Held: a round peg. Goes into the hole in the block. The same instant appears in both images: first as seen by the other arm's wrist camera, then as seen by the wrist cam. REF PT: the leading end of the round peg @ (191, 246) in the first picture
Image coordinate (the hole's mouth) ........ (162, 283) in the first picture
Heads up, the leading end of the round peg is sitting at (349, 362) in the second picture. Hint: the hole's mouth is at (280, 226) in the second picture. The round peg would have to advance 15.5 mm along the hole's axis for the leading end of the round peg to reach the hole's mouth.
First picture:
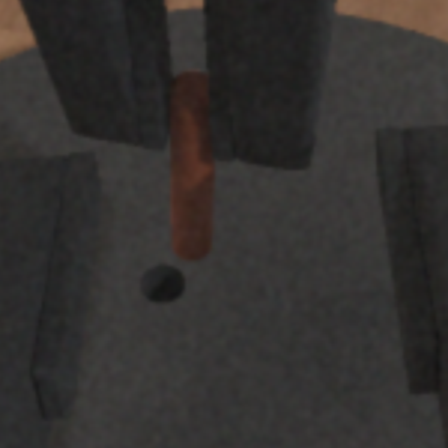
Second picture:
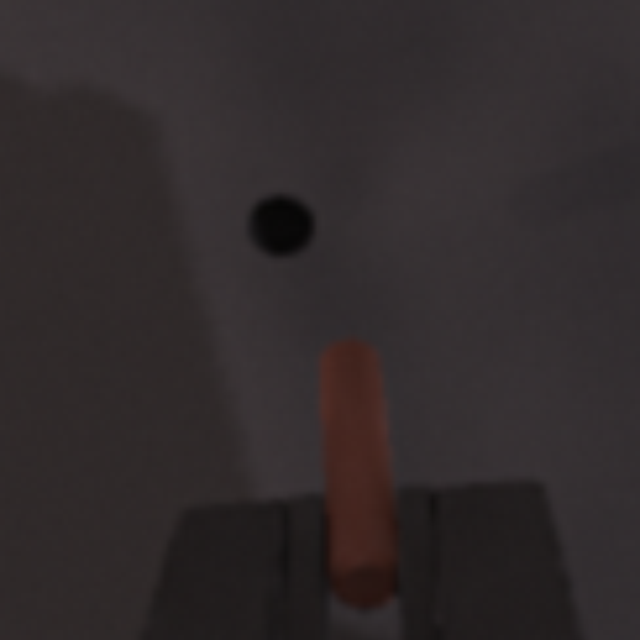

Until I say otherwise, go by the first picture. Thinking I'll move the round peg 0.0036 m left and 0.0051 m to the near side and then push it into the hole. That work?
Not yet. That move goes the wrong way. Swing the round peg's tail end 3 deg left, pivoting on its tip. Shift the round peg 0.0036 m left and 0.0051 m to the far side. Then guide it straight in.
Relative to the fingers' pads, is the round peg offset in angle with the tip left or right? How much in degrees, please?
3 deg left
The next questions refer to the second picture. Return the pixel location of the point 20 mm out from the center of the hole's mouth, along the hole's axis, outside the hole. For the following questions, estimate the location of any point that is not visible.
(270, 354)
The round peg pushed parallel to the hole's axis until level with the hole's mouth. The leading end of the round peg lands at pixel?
(350, 263)
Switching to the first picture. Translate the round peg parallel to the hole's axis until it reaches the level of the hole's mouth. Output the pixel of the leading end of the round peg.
(197, 318)
